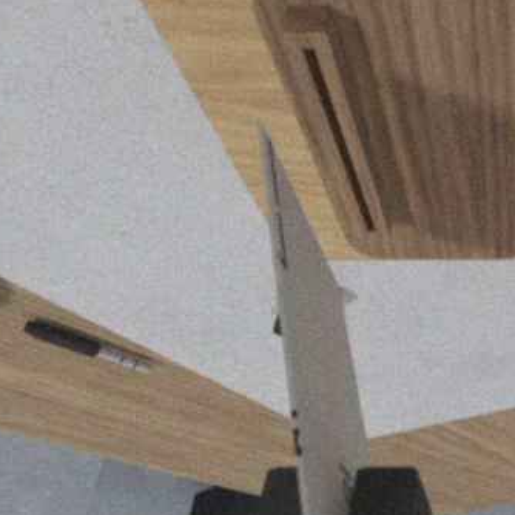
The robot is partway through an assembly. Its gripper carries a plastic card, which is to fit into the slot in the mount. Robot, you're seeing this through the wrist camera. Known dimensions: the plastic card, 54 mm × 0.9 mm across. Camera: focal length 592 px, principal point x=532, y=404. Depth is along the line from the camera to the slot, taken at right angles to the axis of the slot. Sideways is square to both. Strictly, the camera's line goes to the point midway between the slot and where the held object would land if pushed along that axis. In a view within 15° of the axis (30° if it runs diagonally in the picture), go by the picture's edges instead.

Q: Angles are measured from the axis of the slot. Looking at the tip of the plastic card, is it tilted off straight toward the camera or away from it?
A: Away
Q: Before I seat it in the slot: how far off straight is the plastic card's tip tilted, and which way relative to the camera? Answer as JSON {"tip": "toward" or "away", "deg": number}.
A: {"tip": "away", "deg": 8}
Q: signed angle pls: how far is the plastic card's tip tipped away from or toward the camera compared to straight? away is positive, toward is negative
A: +8°
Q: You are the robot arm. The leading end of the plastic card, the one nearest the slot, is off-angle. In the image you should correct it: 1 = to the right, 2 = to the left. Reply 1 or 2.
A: 1
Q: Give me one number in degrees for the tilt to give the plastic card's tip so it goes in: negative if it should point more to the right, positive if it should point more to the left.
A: -14°
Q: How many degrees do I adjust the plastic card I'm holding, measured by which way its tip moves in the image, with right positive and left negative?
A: 14°
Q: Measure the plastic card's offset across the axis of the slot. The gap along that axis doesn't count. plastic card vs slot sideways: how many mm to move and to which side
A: 6.0 mm, right
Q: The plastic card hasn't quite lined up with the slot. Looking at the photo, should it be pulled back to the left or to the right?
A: It should be pulled back to the right.
